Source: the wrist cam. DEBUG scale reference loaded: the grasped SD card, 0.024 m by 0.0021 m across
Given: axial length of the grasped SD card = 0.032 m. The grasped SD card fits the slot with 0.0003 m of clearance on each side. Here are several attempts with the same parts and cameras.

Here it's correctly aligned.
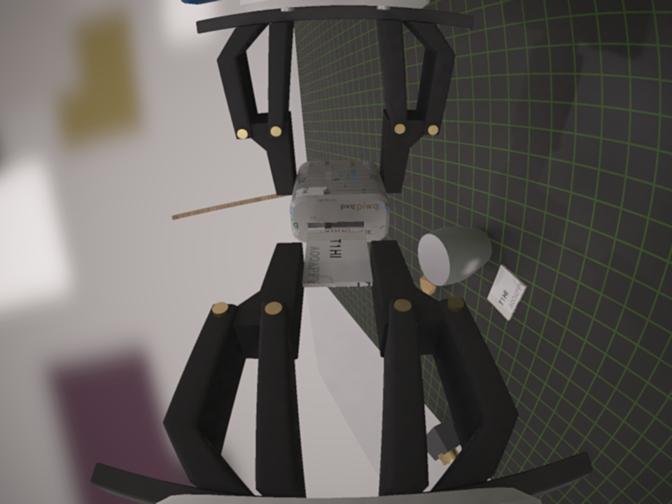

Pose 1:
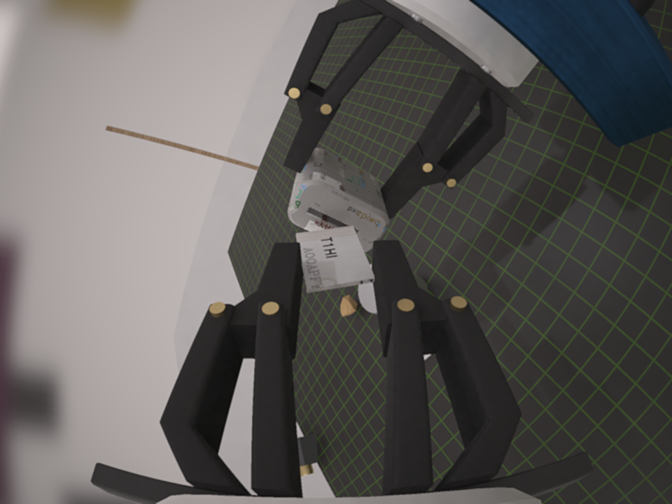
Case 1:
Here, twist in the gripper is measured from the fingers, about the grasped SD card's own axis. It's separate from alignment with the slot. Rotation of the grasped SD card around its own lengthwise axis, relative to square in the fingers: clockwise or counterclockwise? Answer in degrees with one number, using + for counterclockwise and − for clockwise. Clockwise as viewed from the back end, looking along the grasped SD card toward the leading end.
0
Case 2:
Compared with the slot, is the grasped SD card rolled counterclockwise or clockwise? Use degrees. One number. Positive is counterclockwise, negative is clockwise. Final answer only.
31
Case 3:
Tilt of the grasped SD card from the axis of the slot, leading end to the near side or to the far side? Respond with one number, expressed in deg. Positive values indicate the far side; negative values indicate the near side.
-4
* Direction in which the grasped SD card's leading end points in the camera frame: [-0.20, -0.63, 0.75]

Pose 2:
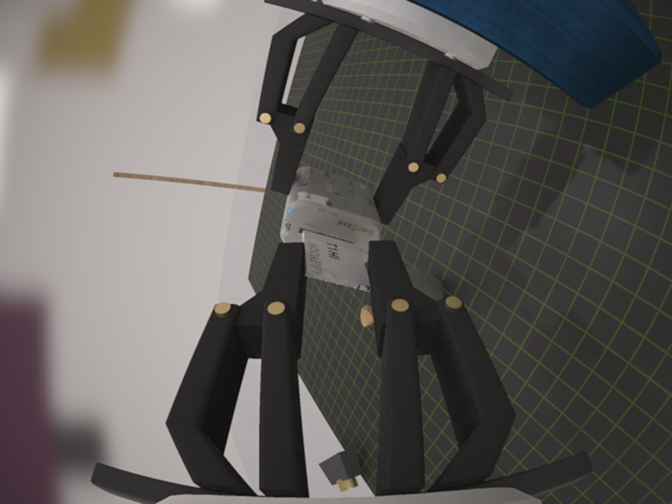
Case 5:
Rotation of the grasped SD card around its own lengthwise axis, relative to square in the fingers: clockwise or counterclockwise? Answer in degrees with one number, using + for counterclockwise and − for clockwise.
-22
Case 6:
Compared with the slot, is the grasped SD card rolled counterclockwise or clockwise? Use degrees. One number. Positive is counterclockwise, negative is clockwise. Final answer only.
-1
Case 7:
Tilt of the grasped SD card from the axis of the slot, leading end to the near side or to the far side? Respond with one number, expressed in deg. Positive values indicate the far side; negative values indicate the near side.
5
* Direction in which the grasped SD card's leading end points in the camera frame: [-0.11, -0.48, 0.87]
